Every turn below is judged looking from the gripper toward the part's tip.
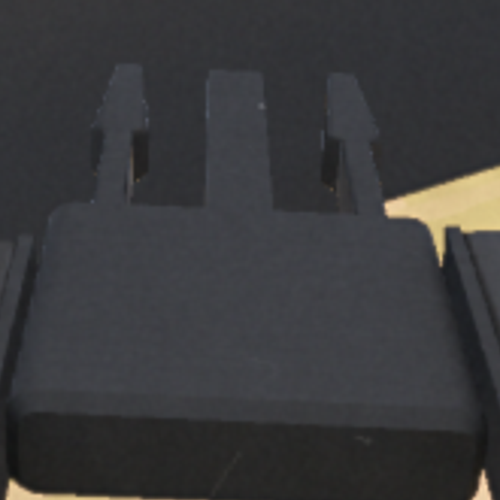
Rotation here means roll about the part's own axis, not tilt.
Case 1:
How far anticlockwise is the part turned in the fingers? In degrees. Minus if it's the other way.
-5

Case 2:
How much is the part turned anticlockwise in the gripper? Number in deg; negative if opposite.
-5
